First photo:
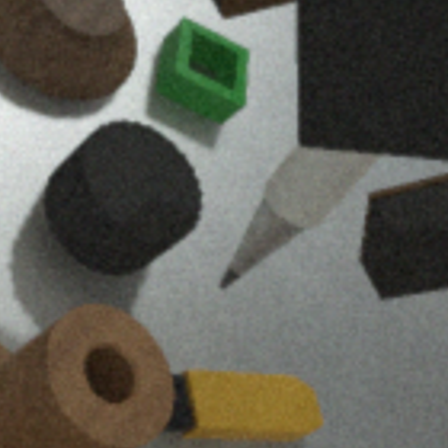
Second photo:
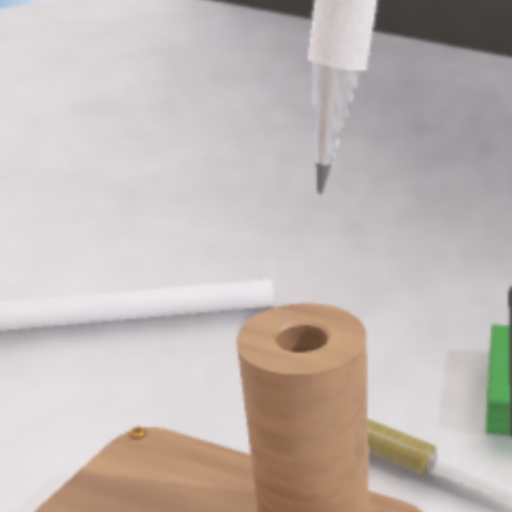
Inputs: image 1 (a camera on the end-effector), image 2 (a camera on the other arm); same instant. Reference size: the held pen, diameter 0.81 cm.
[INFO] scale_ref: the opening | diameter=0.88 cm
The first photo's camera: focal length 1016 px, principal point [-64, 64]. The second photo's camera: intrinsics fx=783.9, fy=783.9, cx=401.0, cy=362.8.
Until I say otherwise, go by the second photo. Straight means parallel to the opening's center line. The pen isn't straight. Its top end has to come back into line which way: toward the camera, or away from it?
toward
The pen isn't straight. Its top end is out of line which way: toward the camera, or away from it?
away
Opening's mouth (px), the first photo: [111, 373]
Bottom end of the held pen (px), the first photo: [221, 287]
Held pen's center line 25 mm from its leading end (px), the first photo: [321, 169]
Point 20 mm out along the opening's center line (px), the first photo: [185, 327]
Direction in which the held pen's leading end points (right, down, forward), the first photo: [-0.31, 0.71, 0.63]
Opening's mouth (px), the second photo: [302, 336]
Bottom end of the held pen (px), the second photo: [319, 193]
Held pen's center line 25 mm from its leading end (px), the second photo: [343, 14]
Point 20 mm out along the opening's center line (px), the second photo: [294, 229]
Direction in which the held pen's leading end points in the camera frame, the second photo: [-0.18, 0.88, 0.45]
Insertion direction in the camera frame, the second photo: [-0.02, 0.82, 0.58]
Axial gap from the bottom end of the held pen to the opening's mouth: 26.3 mm
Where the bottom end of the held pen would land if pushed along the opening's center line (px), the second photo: [326, 339]
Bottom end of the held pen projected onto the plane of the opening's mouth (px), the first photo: [121, 351]
